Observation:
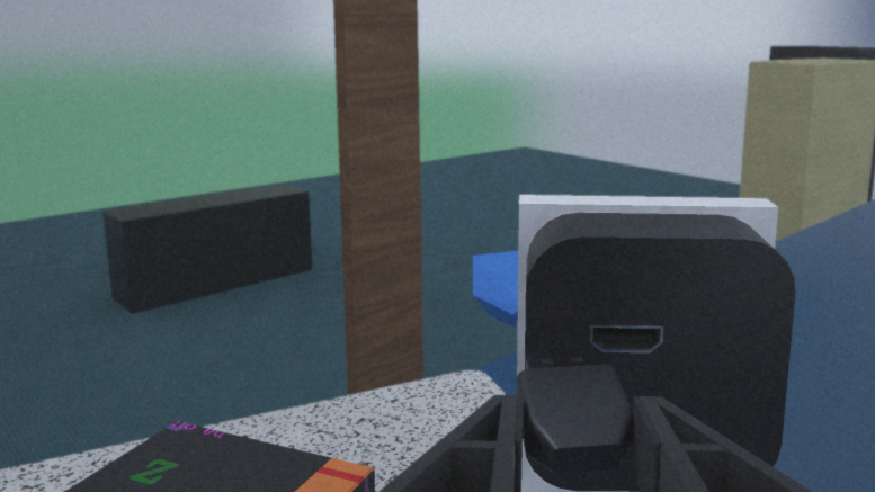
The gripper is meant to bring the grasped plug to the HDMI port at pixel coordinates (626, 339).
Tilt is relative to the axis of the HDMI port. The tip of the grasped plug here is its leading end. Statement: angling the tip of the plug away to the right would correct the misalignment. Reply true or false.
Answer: true

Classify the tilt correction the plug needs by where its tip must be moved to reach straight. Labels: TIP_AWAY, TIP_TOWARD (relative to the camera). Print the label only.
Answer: TIP_AWAY

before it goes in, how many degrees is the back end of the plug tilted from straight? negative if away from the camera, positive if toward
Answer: -10.5°

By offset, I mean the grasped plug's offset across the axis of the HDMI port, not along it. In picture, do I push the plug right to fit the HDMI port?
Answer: Yes

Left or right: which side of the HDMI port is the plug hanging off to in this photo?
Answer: left
